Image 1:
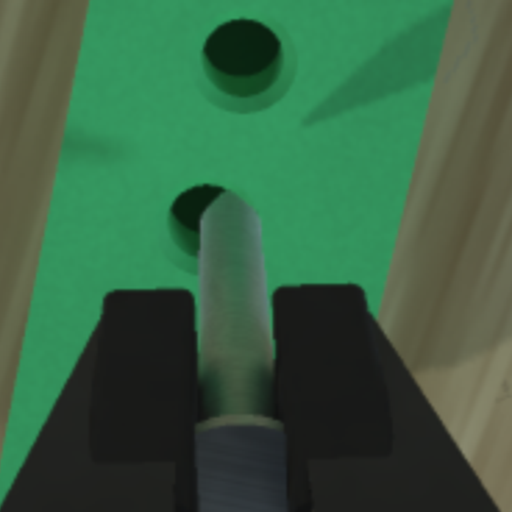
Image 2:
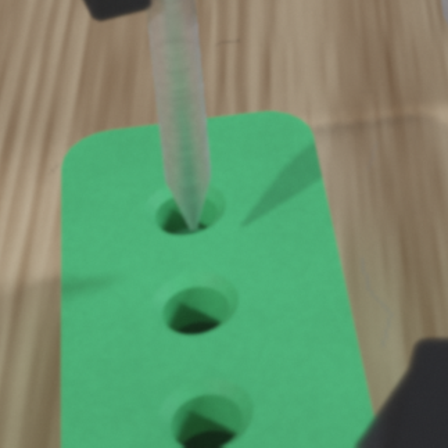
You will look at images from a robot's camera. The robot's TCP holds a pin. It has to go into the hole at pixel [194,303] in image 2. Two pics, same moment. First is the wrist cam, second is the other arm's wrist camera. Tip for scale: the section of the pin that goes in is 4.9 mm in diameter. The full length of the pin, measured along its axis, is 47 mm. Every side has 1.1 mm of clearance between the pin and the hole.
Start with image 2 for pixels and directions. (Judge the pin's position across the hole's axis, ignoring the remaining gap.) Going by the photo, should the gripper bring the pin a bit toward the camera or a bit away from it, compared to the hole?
A bit toward the camera, 5.8 mm.
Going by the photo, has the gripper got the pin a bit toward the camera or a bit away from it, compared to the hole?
A bit away from the camera, 5.8 mm.
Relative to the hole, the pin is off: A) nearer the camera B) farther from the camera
B
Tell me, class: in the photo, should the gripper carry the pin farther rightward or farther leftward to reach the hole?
It should carry it farther leftward.
